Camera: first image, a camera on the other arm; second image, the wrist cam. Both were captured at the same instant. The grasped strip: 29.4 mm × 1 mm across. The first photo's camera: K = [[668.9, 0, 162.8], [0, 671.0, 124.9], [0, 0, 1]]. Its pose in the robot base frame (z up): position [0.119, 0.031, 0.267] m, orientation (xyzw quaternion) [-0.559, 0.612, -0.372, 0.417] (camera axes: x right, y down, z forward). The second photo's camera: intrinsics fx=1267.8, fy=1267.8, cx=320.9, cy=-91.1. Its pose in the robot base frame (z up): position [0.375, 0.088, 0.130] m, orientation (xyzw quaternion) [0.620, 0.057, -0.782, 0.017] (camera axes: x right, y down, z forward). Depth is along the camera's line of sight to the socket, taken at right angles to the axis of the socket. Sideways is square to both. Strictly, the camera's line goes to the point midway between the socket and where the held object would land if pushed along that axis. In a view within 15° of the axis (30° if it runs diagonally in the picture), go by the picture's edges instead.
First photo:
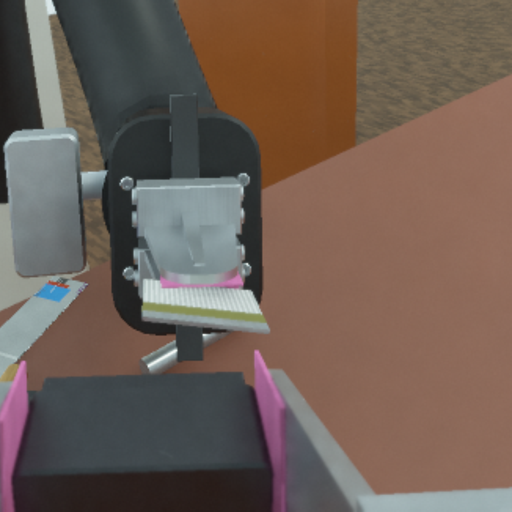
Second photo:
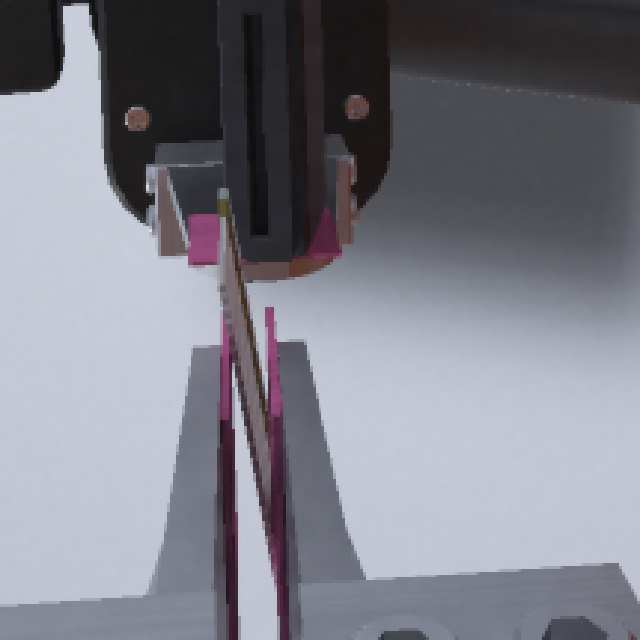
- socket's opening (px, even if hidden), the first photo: (144, 394)
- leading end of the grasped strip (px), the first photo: (206, 325)
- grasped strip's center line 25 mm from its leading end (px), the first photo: (198, 289)
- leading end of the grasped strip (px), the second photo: (246, 312)
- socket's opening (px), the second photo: (256, 126)
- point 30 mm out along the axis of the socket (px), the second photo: (204, 200)
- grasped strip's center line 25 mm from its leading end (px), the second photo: (250, 421)
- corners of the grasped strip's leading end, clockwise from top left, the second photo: (219, 190), (228, 189), (273, 432), (264, 434)
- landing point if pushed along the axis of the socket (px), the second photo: (287, 227)
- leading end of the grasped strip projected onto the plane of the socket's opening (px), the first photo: (217, 408)
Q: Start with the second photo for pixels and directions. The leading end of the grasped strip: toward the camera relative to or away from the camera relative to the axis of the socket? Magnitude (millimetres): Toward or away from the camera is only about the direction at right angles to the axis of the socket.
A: away, 10 mm
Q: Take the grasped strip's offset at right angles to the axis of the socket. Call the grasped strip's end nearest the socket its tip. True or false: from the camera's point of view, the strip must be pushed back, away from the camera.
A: False
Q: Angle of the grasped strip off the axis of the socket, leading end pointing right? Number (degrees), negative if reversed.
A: -10
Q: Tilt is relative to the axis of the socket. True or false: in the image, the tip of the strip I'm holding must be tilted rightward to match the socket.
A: True
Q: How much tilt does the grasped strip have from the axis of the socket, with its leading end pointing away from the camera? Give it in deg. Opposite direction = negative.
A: 7
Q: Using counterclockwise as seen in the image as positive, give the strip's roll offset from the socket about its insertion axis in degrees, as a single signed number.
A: 8
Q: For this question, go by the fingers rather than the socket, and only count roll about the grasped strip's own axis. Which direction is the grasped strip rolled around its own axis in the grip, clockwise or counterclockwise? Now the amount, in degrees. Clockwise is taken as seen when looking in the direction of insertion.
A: counterclockwise, 8 deg
